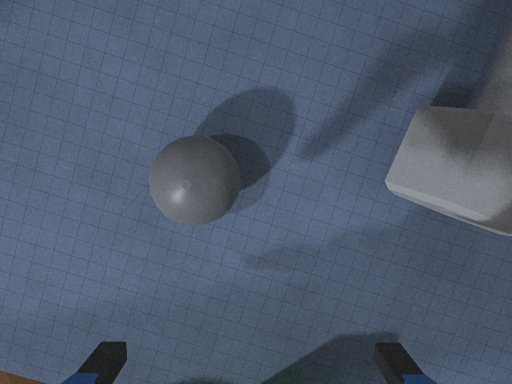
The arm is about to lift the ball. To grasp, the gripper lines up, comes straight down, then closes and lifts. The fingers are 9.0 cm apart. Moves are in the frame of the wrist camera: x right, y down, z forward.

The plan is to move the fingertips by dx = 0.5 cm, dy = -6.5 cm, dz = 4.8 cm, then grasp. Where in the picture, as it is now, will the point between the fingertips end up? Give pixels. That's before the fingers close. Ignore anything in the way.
(262, 179)

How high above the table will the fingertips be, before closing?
3.1 cm

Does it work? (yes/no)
no

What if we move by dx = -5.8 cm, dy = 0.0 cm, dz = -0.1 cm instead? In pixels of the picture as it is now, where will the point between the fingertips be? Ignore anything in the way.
(90, 352)

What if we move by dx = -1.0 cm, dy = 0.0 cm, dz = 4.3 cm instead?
(231, 309)

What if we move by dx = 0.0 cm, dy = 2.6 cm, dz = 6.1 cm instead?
(253, 344)

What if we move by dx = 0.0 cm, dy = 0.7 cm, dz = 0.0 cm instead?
(251, 370)

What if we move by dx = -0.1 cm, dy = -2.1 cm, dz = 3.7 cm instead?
(251, 269)

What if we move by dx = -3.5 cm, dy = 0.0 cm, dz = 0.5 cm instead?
(159, 343)
